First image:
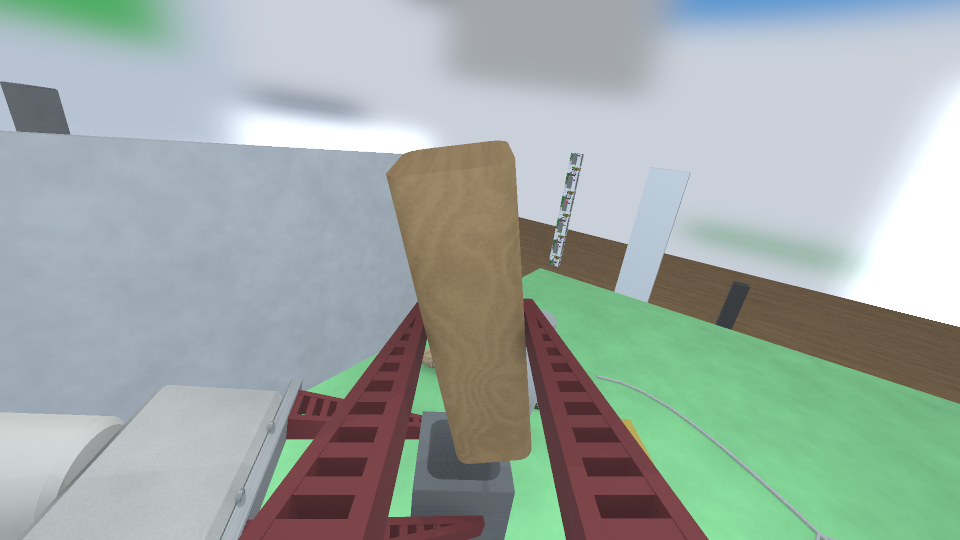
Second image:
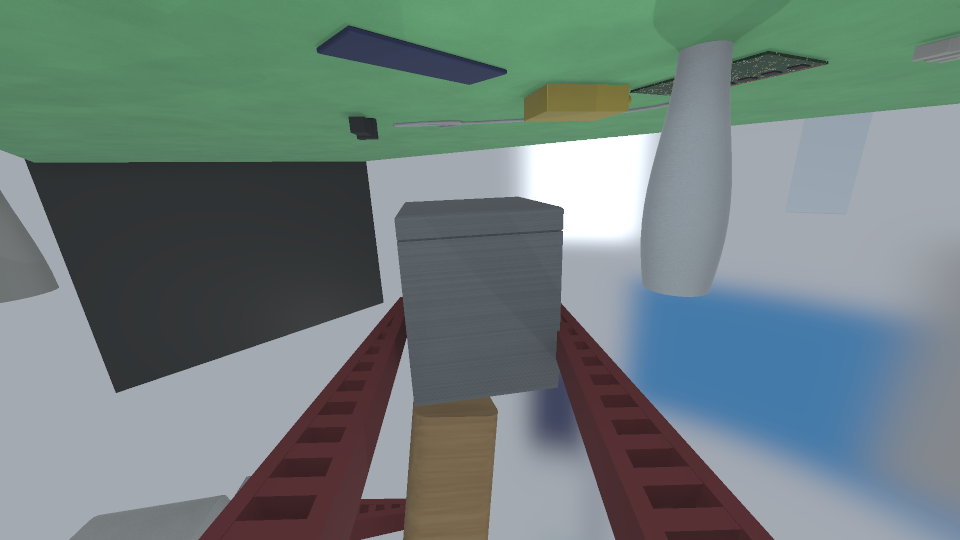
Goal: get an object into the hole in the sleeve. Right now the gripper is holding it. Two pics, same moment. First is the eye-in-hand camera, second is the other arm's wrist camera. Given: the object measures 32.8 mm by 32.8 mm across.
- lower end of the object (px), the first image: (492, 426)
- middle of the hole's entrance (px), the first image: (463, 447)
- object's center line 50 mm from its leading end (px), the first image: (480, 345)
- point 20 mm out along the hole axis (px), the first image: (467, 416)
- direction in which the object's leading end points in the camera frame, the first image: [0.11, 0.86, 0.50]
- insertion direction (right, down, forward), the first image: [-0.12, 0.93, 0.35]
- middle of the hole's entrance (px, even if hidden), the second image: (477, 358)
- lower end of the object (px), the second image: (453, 399)
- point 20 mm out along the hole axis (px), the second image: (479, 403)
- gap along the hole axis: 24.3 mm
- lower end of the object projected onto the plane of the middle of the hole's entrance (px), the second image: (450, 347)
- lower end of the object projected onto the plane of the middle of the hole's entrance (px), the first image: (485, 464)
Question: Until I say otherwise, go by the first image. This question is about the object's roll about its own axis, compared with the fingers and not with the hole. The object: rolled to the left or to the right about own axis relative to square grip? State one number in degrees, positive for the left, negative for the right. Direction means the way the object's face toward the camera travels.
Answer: -0.5
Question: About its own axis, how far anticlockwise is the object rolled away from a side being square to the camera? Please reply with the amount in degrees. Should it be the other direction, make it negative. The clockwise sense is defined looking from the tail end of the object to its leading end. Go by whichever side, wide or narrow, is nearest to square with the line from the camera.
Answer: -4.9
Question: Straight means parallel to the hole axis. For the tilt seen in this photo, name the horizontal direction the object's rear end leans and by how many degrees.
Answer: Left, 11.9°
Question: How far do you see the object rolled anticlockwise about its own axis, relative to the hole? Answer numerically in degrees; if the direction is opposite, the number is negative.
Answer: -2.6
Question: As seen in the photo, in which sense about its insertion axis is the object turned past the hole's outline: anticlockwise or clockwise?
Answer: clockwise
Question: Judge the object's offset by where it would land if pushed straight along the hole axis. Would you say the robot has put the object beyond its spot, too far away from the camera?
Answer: No
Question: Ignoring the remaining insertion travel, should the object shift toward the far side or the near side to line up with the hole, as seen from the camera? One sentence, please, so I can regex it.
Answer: It should shift toward the far side.
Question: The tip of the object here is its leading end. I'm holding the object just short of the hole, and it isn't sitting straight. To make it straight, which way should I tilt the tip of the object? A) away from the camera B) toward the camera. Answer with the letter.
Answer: B
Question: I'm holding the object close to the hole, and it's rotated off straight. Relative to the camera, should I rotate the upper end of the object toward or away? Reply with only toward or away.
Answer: away
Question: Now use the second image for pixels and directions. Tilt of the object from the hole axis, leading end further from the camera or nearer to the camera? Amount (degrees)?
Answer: further, 14.6 deg
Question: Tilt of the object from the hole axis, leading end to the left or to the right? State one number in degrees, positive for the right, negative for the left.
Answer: 7.5
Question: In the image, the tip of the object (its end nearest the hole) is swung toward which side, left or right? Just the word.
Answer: right
